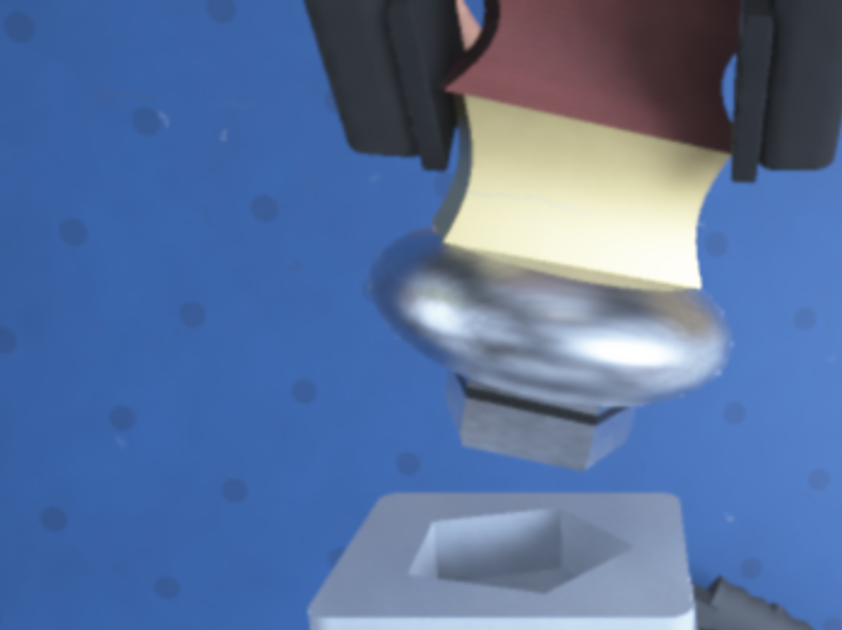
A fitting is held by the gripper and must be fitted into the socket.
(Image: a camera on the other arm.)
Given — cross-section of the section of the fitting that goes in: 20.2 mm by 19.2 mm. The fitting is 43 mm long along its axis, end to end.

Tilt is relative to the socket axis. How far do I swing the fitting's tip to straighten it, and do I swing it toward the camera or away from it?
3°, toward the camera
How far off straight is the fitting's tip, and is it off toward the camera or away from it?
3°, away from the camera
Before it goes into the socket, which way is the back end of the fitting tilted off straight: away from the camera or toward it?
The back end is tilted 3° toward the camera.
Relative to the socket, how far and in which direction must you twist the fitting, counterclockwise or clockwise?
Twist it 16° clockwise.
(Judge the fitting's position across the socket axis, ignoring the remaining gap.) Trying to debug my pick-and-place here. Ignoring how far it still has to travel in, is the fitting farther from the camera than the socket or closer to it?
Farther
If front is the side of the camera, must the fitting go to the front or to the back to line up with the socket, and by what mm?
To the front, 4 mm.
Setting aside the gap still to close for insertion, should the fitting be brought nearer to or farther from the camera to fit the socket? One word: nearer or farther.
nearer
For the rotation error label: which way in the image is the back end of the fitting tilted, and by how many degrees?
Right, 12°
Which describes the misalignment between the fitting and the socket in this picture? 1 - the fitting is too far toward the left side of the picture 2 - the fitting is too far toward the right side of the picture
2
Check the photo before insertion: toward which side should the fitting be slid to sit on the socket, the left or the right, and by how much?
The left, 2 mm
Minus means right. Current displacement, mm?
-2 mm
